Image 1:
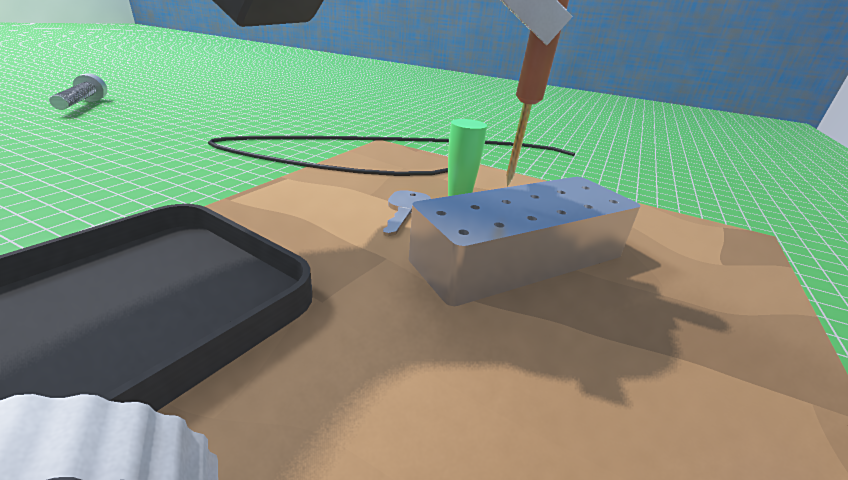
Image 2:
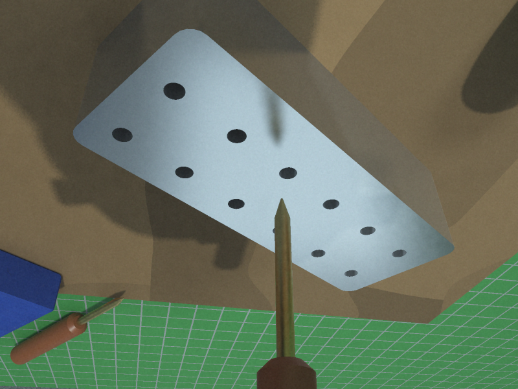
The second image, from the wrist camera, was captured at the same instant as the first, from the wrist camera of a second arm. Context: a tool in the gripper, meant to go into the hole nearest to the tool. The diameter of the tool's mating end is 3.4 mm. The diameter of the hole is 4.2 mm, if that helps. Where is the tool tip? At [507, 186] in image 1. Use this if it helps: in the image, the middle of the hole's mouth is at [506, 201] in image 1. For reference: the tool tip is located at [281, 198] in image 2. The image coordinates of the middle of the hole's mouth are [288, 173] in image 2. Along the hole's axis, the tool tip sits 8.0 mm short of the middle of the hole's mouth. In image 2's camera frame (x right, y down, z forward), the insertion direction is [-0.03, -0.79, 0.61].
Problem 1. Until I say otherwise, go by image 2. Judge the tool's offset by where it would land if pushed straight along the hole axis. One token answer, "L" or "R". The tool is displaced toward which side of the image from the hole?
L

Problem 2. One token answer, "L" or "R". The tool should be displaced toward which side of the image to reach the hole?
R

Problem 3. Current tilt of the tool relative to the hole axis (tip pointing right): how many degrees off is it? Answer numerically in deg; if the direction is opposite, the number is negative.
+2.0

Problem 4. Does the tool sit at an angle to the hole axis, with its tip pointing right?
Yes

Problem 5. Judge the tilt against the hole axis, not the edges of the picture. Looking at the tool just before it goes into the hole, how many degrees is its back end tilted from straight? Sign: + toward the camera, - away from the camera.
-2.2°

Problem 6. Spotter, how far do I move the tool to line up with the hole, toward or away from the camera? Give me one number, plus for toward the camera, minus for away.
-1.0 mm
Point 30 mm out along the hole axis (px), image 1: [519, 134]
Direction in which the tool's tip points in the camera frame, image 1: [-0.11, 0.83, 0.54]
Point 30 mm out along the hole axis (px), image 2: [297, 292]
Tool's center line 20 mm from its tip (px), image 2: [284, 283]
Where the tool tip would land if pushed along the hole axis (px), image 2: [279, 171]
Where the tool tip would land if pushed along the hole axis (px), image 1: [504, 203]

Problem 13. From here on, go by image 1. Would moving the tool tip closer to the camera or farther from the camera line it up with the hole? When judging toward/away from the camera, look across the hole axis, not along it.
Farther

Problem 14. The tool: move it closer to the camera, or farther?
Farther
